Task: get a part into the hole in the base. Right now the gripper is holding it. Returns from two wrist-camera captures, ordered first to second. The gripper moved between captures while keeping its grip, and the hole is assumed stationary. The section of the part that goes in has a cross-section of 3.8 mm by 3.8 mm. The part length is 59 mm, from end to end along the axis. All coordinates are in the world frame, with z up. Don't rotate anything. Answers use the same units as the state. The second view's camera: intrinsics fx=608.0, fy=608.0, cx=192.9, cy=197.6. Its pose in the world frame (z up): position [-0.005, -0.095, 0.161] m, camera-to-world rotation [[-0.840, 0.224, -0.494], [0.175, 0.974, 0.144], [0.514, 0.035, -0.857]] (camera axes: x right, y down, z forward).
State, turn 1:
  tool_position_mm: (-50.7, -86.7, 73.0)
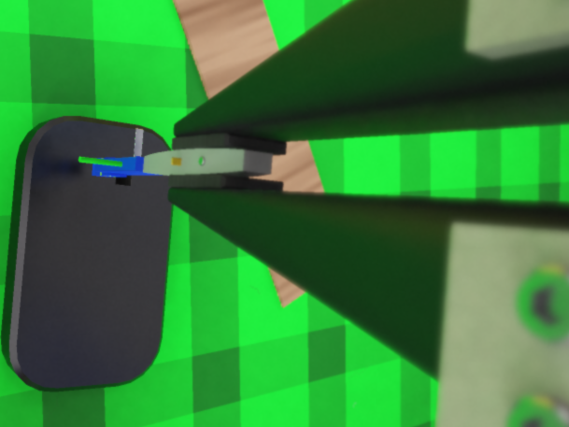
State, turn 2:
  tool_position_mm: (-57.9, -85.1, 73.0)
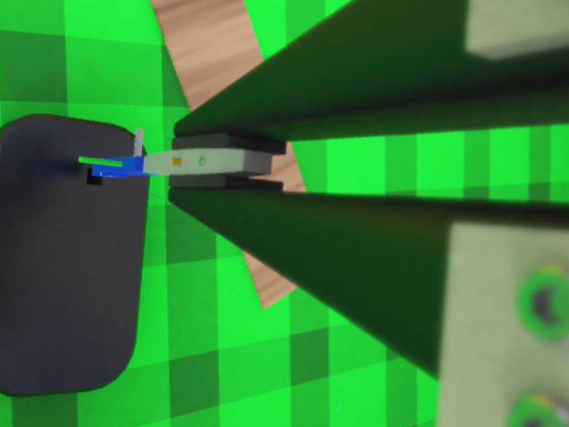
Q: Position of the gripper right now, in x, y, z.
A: (-57.9, -85.1, 73.0)
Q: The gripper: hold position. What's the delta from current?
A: (0.0, 0.0, 0.0)
